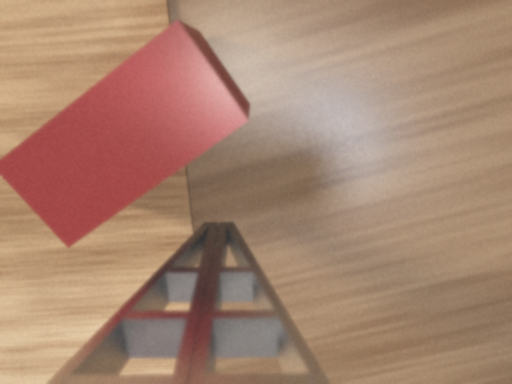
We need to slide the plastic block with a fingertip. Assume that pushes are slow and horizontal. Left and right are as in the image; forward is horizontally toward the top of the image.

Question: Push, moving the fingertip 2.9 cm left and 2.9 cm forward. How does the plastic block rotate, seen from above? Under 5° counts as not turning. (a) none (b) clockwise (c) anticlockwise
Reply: b
